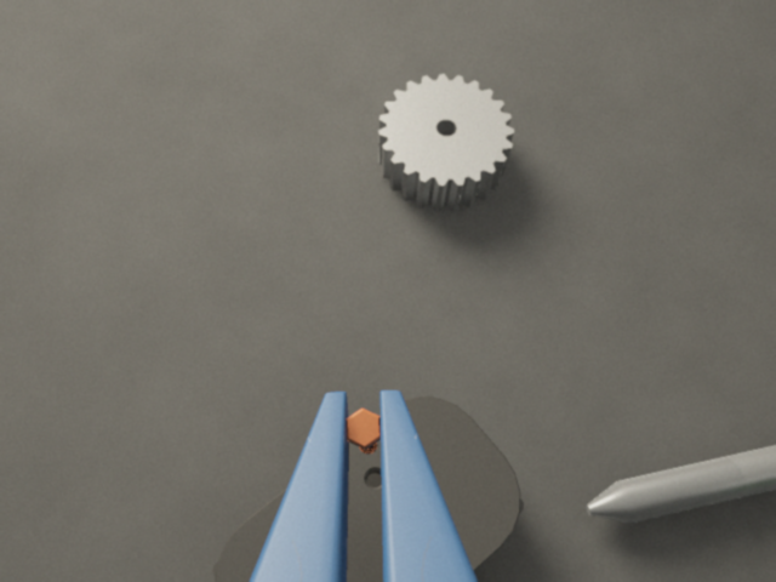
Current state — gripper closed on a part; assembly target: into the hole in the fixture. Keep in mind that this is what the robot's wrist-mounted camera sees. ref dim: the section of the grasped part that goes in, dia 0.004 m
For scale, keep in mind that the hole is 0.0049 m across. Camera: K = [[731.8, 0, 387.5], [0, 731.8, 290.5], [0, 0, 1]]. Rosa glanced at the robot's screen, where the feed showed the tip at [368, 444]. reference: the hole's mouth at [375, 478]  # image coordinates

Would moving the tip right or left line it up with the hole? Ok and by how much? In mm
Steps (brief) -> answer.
Tip at [368, 444], hole at [375, 478]
Gap along the axis ≈ 53.1 mm
Pushed straight in, it lands at [368, 485]
Its miss has a component of 7.0 px left
Scale that way ≈ 3.59 px/mm
Offset = 7.0 / 3.59 = 1.9 mm
Final answer: right, 1.9 mm
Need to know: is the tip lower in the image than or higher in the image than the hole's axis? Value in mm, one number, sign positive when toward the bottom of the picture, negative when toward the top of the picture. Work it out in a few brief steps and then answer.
Tip at [368, 444], hole at [375, 478]
Gap along the axis ≈ 53.1 mm
Pushed straight in, it lands at [368, 485]
Its miss has a component of 7.7 px toward the bottom of the picture
Scale that way ≈ 3.66 px/mm
Offset = 7.7 / 3.66 = 2.1 mm
Final answer: +2.1
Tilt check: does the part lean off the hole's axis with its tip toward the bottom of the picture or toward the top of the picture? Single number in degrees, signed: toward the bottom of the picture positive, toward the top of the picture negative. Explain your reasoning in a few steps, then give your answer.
Tip at [368, 444]
20 mm back along its center line: [364, 432]
If it were straight, that would be at [368, 422]
The difference has a component of 9.9 px toward the bottom of the picture
At about 5.31 px/mm, that's 9.9 / 5.31 = 1.9 mm
Its upper end leans asin(1.9 / 20) = 5° that way, so its tip points toward the top of the picture
Final answer: -5
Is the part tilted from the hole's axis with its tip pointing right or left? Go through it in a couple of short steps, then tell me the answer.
Tip at [368, 444]
20 mm back along its center line: [364, 432]
If it were straight, that would be at [368, 422]
The difference has a component of 3.7 px left
At about 5.37 px/mm, that's 3.7 / 5.37 = 0.7 mm
Its upper end leans asin(0.7 / 20) = 2° that way, so its tip points right
Final answer: right
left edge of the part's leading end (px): [358, 444]
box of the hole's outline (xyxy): [366, 469, 383, 487]
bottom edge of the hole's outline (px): [375, 487]
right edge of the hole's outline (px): [383, 478]
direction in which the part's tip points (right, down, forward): [0.01, 0.32, 0.95]
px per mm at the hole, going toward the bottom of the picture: 3.6
